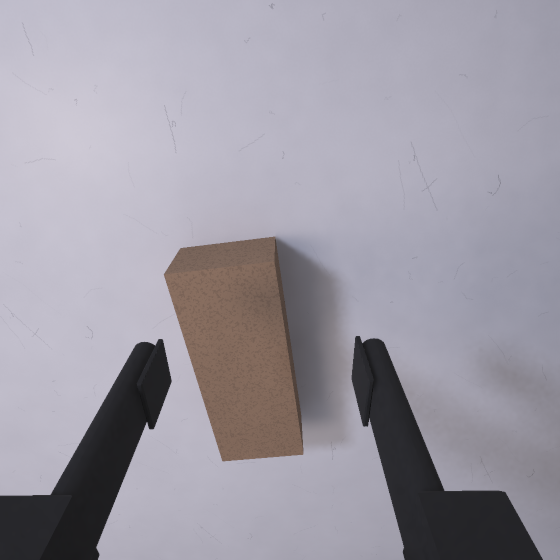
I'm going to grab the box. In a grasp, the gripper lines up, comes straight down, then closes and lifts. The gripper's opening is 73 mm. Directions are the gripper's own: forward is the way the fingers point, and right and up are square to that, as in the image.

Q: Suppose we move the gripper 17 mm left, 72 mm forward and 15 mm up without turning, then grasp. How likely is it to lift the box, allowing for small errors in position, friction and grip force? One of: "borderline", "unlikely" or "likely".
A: likely

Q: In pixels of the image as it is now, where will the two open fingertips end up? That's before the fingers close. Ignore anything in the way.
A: (168, 253) and (300, 250)

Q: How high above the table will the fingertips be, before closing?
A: 13 mm
